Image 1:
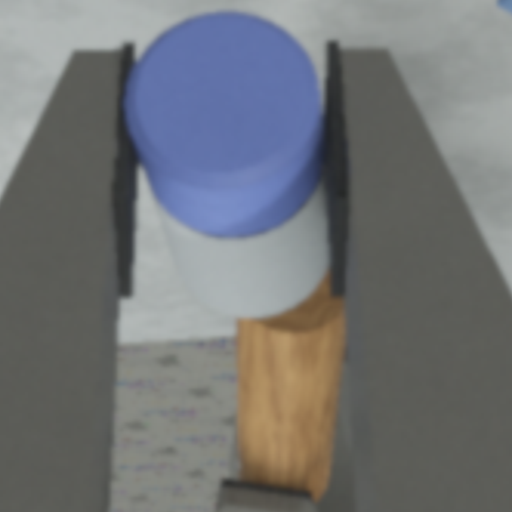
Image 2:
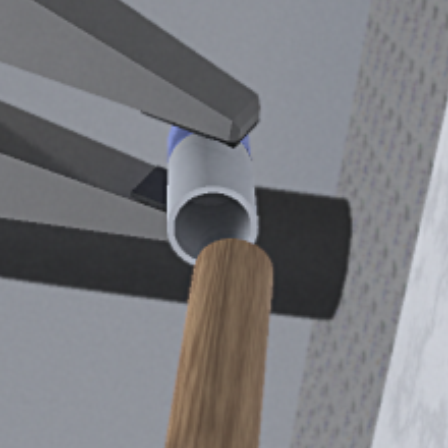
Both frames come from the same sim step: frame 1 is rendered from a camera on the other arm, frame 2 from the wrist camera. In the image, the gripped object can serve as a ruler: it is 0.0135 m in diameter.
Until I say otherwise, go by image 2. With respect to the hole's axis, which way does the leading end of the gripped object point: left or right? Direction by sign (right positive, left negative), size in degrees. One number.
6.1
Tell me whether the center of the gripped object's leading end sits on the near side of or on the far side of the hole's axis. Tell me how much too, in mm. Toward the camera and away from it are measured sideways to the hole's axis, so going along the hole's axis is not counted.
2.7 mm to the near side
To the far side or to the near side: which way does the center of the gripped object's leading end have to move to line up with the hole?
Far side
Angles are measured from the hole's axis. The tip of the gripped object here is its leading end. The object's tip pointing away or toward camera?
toward
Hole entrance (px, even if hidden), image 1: (252, 240)
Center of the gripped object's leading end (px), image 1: (293, 279)
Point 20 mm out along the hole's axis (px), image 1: (264, 300)
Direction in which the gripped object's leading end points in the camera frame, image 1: [0.00, -0.46, -0.89]
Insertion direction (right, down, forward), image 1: [-0.07, -0.38, -0.92]
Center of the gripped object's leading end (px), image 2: (233, 272)
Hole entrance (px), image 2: (212, 228)
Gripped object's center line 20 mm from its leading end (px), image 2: (224, 344)
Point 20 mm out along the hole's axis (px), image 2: (215, 285)
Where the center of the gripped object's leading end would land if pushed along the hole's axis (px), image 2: (229, 214)
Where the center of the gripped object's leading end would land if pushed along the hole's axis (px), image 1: (283, 215)
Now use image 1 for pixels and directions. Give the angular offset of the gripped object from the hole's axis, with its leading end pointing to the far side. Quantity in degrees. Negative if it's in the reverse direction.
4.7
